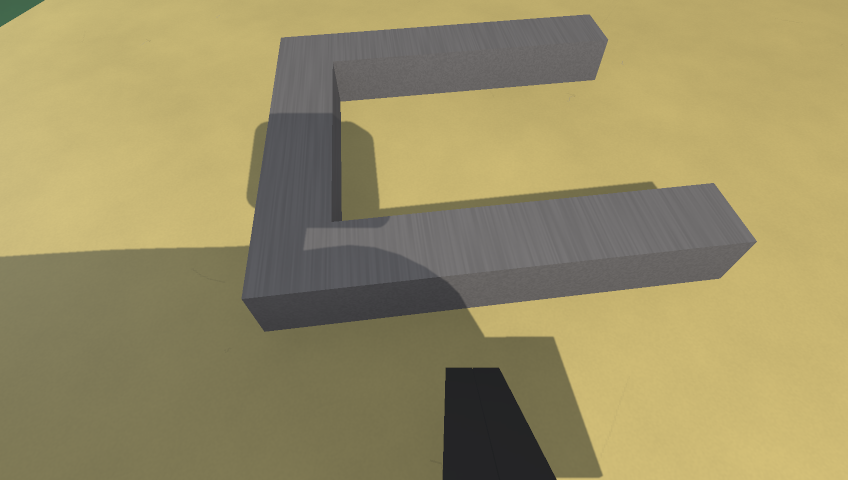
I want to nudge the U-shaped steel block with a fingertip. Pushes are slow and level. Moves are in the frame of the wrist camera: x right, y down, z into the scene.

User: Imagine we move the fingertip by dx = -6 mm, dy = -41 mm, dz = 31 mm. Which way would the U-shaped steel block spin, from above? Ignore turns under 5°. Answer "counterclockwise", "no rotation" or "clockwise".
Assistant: no rotation
